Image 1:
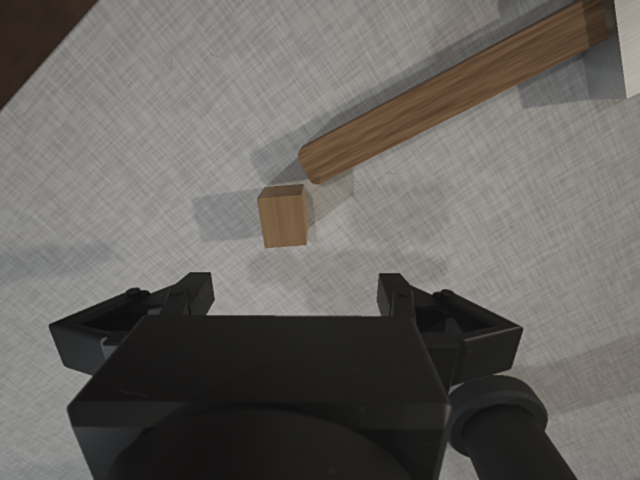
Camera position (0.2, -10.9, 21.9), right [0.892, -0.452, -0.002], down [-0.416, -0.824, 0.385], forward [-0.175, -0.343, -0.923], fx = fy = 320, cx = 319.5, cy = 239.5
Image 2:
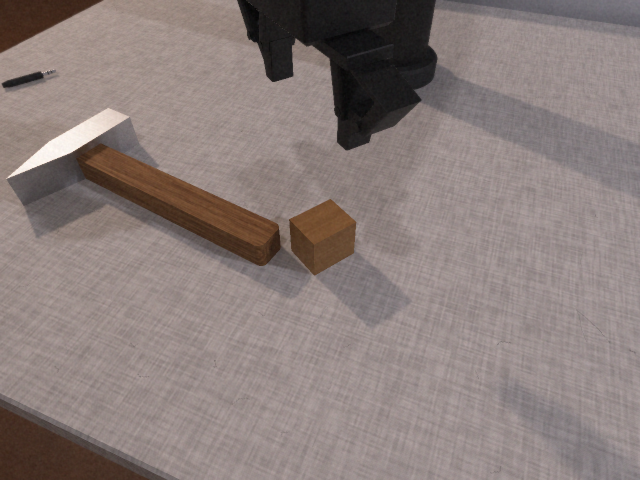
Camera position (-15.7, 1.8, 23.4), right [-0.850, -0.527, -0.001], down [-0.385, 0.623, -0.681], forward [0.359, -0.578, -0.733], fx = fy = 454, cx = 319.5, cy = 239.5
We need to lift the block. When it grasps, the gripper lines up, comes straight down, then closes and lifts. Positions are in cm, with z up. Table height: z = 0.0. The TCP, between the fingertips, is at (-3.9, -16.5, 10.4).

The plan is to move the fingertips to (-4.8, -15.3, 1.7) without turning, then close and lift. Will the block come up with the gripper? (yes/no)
yes

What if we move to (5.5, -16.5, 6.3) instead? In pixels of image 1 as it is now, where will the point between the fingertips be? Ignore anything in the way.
(472, 165)

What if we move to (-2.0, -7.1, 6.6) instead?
(232, 42)
